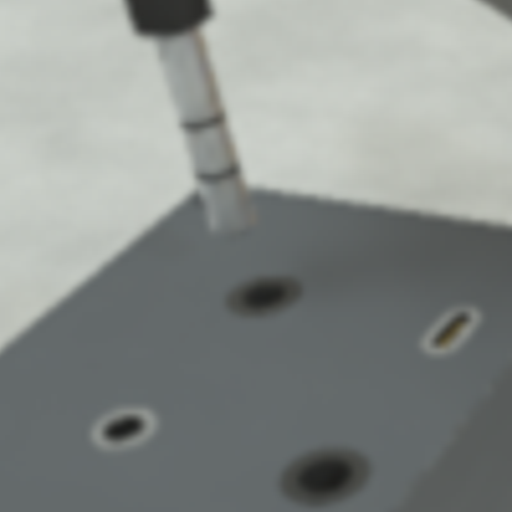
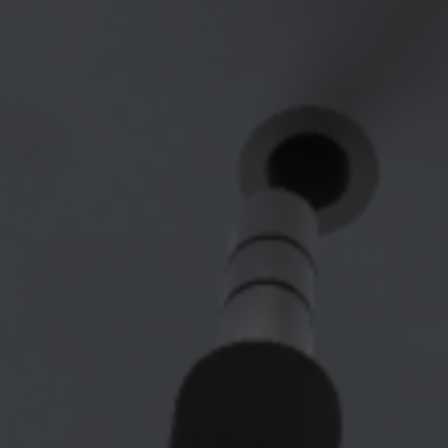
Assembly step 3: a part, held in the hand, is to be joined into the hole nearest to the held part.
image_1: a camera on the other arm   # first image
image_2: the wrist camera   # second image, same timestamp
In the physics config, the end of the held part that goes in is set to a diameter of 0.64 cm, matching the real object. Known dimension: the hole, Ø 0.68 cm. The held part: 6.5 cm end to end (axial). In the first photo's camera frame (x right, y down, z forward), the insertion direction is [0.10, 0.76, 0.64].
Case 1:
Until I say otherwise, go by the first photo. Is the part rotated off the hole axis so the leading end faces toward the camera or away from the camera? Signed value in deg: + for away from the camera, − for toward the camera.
-2
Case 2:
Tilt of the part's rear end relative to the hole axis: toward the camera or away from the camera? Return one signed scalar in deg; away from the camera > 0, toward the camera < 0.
2
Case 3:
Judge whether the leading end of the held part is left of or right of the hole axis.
Left
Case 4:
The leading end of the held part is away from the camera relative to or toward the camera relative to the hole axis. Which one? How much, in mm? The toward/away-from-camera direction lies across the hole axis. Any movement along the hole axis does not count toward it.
2 mm away
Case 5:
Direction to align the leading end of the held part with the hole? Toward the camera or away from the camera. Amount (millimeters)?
2 mm toward
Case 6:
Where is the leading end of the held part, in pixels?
(235, 229)
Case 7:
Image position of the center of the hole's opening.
(263, 296)
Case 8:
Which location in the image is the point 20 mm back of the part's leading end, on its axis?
(195, 95)
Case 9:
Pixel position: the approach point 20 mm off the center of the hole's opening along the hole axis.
(231, 170)
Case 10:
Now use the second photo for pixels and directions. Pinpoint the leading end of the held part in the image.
(275, 222)
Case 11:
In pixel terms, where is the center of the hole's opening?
(308, 171)
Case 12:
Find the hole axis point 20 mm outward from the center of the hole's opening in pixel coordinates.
(315, 281)
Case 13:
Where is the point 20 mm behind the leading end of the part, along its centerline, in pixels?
(264, 343)
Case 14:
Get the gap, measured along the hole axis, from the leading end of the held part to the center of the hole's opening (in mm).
10
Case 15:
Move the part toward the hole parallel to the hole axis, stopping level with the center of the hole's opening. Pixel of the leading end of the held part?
(274, 170)
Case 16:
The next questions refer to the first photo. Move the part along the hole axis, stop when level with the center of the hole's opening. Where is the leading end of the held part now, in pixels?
(251, 290)
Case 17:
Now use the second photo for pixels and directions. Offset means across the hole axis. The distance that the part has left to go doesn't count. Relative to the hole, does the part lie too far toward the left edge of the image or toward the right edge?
It lies too far toward the left edge.
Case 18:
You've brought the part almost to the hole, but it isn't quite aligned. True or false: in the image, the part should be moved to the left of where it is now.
False
